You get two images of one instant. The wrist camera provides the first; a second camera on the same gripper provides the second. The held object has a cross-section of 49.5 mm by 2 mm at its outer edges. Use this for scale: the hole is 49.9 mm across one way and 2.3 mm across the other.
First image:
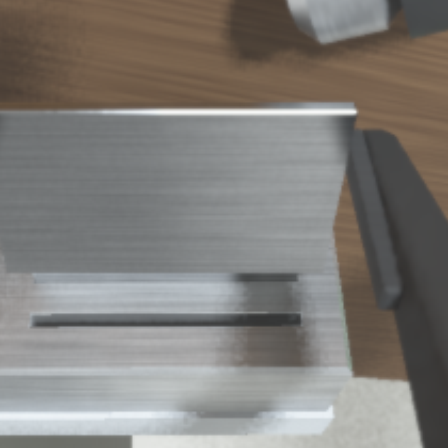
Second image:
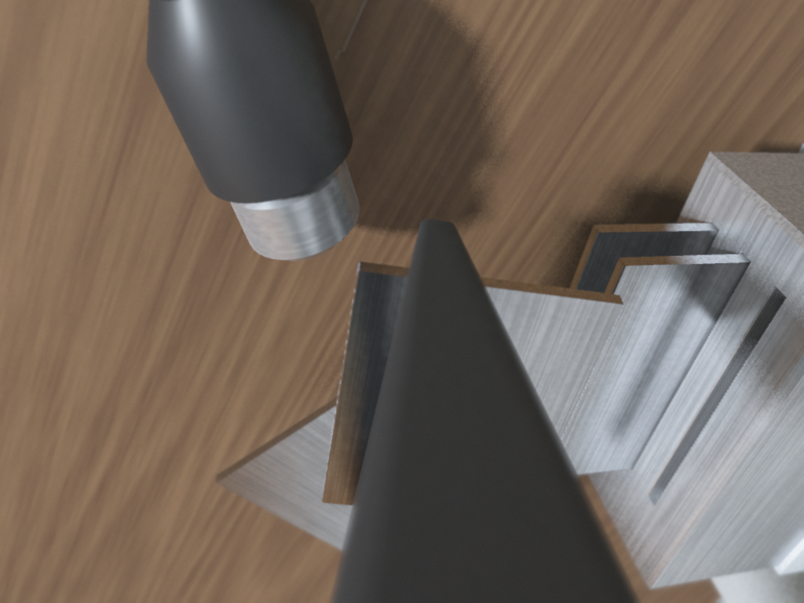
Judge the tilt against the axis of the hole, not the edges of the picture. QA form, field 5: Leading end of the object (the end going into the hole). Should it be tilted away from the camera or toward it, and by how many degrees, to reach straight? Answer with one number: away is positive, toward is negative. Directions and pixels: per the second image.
8°

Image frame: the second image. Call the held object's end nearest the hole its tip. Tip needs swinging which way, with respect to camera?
Away from the camera.

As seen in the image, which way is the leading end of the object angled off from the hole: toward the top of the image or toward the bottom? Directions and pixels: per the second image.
bottom

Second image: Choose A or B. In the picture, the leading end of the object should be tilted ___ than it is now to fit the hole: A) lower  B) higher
B

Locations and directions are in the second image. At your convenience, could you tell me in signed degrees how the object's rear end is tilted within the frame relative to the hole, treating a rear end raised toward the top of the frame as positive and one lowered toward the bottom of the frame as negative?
+11°
